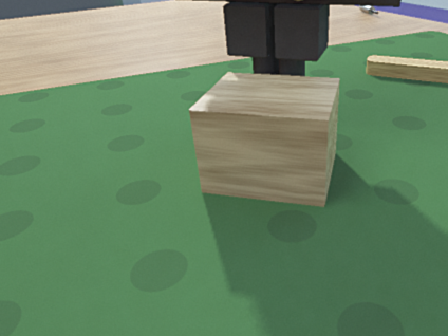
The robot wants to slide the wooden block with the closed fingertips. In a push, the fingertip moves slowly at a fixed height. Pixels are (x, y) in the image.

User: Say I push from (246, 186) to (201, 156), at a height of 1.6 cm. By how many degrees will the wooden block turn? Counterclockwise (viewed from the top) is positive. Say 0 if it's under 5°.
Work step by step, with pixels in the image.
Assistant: In the image, it goes mostly left.
The center of mass is at (272, 134). Projected to the push's height, it's at (272, 145).
The push's line passes below the center of mass.
Pushing left, below the center of mass, turns it clockwise.
Answer: -24
